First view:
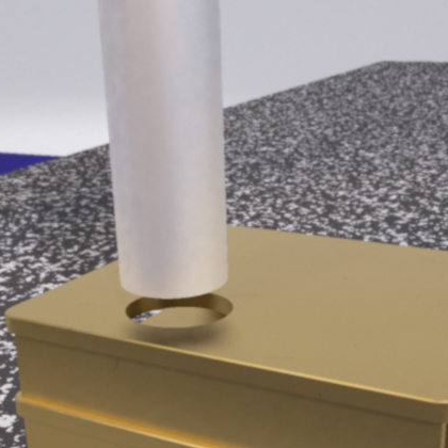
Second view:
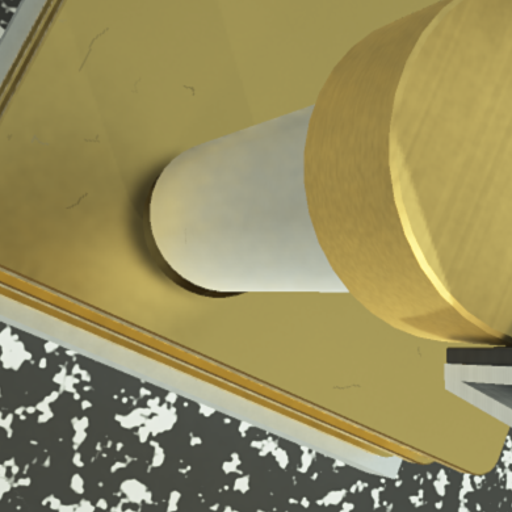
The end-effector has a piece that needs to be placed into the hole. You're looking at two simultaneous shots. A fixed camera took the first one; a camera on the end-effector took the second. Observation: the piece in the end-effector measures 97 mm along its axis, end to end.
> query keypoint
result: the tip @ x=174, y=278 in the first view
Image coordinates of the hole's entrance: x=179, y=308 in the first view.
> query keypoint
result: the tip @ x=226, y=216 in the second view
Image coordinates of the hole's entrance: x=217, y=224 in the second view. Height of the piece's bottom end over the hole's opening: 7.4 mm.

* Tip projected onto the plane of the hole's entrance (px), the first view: x=175, y=307
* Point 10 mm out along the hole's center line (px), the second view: x=237, y=219
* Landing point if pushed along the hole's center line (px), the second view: x=212, y=220
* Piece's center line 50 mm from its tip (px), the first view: x=162, y=69
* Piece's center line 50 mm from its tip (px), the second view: x=351, y=196
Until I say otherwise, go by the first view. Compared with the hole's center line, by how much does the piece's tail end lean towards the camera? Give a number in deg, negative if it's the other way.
2
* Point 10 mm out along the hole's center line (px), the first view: x=177, y=269
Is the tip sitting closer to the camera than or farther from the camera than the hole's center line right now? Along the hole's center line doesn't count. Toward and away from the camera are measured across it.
Farther
